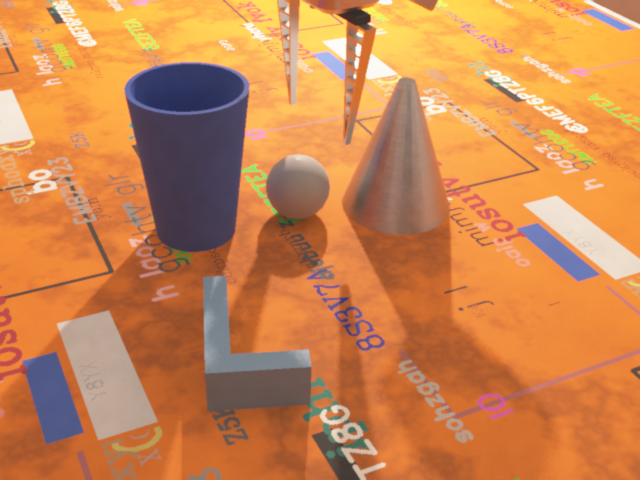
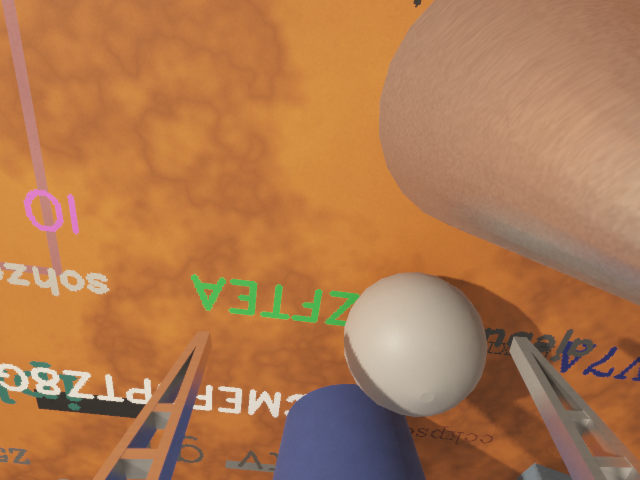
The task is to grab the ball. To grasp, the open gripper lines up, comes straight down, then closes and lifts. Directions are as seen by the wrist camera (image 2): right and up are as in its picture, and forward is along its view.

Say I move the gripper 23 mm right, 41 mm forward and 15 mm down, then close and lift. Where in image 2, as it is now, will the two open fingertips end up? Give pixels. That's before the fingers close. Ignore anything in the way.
(311, 354) and (527, 358)

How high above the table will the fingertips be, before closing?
29 mm

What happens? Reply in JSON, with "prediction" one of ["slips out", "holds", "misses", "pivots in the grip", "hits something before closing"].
{"prediction": "holds"}

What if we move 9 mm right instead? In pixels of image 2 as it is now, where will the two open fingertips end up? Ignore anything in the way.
(250, 339) and (550, 344)

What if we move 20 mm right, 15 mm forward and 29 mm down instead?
(296, 433) and (559, 438)

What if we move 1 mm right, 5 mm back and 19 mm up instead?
(210, 262) and (525, 267)

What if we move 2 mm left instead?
(202, 339) and (502, 344)

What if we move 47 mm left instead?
(15, 339) and (315, 344)

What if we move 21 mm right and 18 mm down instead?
(296, 413) and (597, 418)

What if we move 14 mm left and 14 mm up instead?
(150, 281) and (451, 286)
